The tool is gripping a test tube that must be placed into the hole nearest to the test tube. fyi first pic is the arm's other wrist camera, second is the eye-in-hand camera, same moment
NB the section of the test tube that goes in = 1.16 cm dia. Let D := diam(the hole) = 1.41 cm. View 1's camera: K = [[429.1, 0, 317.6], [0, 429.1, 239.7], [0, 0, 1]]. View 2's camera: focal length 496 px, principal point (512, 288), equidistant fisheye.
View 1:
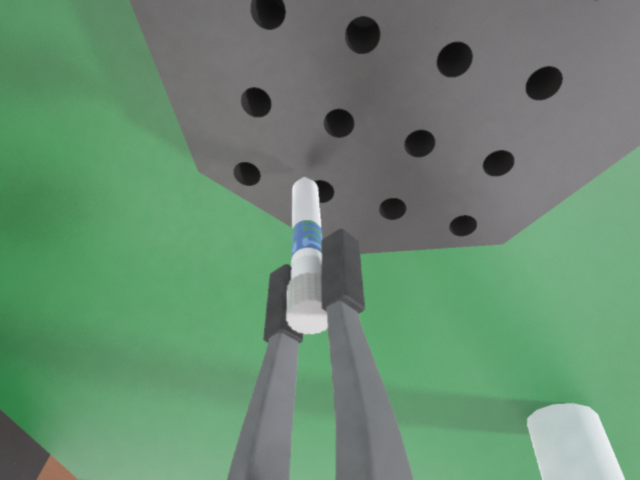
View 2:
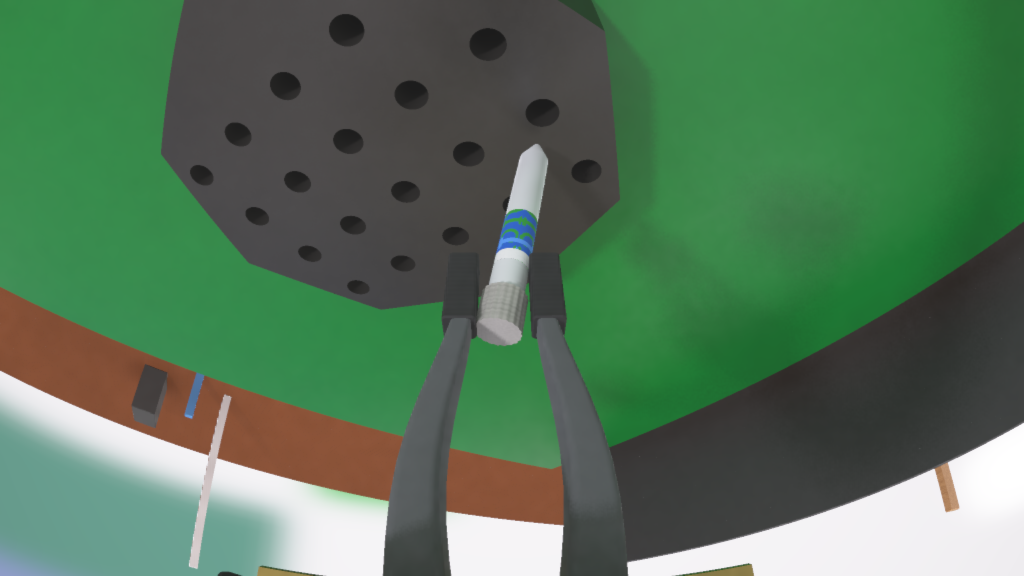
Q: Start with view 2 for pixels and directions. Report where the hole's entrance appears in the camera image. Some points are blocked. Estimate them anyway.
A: (542, 113)
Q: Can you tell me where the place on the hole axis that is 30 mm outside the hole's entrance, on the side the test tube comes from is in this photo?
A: (547, 156)
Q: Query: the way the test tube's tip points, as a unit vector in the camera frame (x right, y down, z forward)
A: [0.16, -0.77, 0.62]
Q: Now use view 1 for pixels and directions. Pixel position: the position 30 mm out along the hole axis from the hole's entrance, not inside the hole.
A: (314, 227)
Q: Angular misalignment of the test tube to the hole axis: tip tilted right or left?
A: Left
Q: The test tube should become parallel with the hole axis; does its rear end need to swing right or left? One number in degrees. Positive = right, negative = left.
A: -7
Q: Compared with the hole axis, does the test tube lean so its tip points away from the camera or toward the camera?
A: Away
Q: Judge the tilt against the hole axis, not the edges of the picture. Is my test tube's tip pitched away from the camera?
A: Yes.
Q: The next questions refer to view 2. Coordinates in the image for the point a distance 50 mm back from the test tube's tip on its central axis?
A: (519, 228)
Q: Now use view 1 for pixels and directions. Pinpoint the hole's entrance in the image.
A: (320, 191)
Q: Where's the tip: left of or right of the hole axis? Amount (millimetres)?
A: Left, 9.0 mm
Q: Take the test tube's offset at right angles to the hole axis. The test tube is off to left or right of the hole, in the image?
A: Left
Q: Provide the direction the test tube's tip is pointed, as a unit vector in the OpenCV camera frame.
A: [-0.04, -0.57, 0.82]
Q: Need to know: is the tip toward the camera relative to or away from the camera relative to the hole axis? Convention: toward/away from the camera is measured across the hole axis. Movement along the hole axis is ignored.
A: Toward
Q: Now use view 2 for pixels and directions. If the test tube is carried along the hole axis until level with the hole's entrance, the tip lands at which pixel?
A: (536, 137)
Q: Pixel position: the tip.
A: (536, 146)
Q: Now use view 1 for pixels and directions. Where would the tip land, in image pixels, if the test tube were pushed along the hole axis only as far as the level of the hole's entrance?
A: (306, 172)
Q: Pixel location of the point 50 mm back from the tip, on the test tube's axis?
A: (306, 237)
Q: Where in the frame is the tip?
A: (304, 179)
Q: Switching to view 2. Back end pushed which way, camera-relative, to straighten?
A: Away from the camera.
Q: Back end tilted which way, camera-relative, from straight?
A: Toward the camera.
